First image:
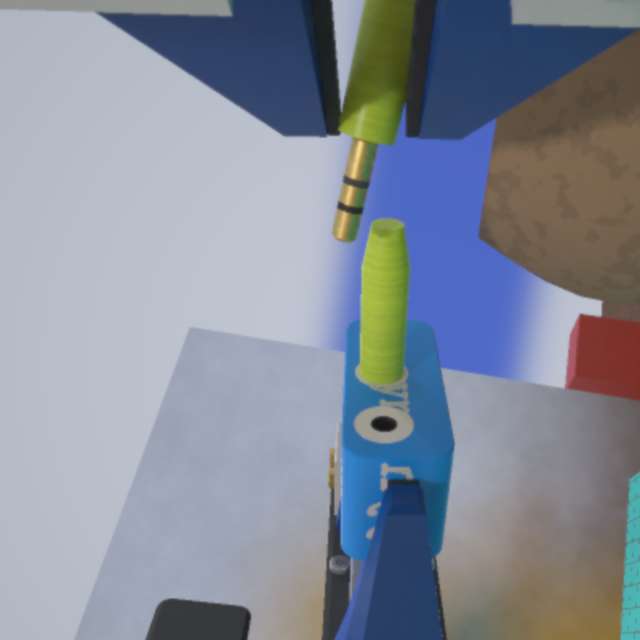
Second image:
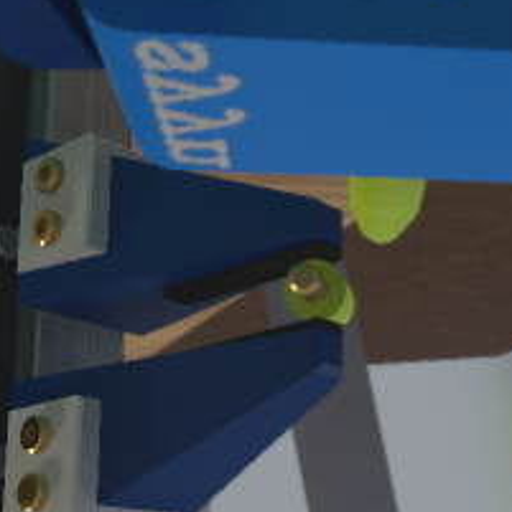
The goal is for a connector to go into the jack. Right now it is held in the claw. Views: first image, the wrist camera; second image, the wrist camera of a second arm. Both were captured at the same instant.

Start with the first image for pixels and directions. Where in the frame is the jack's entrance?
[384, 424]
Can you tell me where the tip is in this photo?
[343, 239]
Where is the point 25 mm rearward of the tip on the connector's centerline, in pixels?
[387, 44]
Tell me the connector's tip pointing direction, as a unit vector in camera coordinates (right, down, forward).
[-0.25, 0.86, 0.43]
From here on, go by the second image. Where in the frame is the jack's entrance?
[227, 102]
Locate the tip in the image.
[303, 277]
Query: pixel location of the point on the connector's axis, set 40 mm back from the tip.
[331, 307]
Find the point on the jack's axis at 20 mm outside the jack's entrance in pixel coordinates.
[244, 194]
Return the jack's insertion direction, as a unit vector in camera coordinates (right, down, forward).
[0.10, -0.17, -0.98]
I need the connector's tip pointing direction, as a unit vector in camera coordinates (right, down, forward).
[0.01, 0.04, -1.00]
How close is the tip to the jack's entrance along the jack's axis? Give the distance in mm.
27 mm
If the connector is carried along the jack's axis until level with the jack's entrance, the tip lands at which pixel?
[297, 176]
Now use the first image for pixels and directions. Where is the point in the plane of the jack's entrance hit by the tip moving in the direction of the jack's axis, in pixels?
[342, 400]
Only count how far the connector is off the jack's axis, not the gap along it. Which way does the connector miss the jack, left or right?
left
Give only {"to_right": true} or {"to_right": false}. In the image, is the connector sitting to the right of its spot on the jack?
{"to_right": false}
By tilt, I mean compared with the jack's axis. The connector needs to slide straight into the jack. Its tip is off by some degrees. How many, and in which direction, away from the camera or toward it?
5.1 degrees, toward the camera.
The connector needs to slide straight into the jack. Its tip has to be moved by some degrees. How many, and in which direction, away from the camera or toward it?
5.1 degrees, away from the camera.
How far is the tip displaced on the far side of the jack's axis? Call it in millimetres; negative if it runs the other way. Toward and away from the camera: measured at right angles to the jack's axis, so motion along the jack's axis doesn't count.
6
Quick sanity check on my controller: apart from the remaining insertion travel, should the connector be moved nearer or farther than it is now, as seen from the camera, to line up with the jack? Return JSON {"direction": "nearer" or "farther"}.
{"direction": "nearer"}
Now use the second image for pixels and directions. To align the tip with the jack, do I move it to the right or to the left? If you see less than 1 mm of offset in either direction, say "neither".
left
